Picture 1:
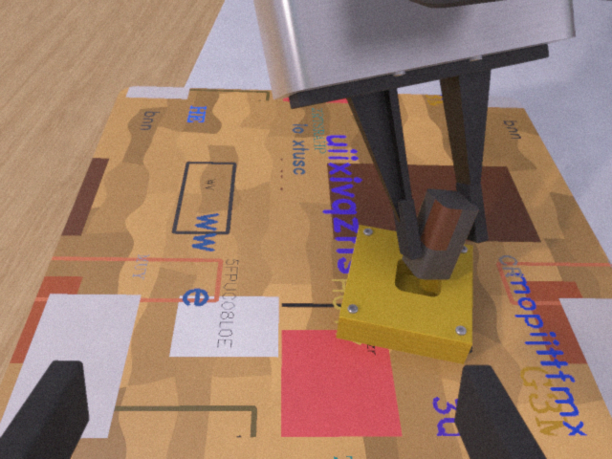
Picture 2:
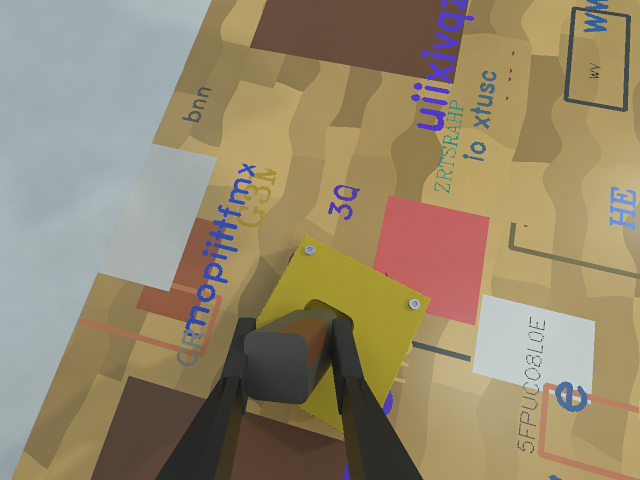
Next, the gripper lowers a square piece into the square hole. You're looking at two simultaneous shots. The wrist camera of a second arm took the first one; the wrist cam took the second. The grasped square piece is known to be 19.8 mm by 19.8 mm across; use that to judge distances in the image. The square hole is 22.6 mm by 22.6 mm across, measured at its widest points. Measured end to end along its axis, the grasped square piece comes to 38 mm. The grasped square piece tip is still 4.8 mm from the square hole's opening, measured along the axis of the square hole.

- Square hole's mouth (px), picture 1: (418, 276)
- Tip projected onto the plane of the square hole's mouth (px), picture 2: (313, 334)
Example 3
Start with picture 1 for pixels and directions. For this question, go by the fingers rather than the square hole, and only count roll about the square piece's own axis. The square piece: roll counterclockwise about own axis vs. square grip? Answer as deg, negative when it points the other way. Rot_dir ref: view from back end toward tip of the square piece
3
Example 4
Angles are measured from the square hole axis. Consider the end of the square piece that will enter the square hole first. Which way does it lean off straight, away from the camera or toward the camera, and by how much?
Toward the camera, 18°
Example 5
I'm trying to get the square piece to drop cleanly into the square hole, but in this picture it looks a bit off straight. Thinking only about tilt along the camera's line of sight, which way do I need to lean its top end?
Toward the camera
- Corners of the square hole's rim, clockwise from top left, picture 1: (398, 256), (442, 264), (440, 298), (393, 289)
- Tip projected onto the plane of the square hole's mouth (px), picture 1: (423, 274)
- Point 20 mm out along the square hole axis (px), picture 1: (426, 248)
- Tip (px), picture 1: (425, 267)
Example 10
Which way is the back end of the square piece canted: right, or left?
It's canted right.
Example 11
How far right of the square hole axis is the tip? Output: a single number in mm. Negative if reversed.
2.1
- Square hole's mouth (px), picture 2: (321, 332)
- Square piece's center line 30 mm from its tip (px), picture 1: (446, 214)
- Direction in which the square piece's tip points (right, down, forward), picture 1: [-0.23, 0.86, 0.46]
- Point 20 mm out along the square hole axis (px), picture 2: (320, 333)
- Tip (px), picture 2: (313, 334)
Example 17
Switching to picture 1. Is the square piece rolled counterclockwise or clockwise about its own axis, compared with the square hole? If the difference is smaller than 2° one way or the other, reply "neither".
Counterclockwise
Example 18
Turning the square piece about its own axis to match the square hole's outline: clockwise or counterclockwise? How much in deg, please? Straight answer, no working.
Clockwise, 28°
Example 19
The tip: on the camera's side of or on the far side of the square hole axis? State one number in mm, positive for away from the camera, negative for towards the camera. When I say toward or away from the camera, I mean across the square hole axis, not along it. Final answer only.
2.7
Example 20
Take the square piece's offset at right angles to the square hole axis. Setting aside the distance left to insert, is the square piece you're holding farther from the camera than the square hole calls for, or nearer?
Farther
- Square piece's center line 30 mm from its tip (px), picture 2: (285, 358)
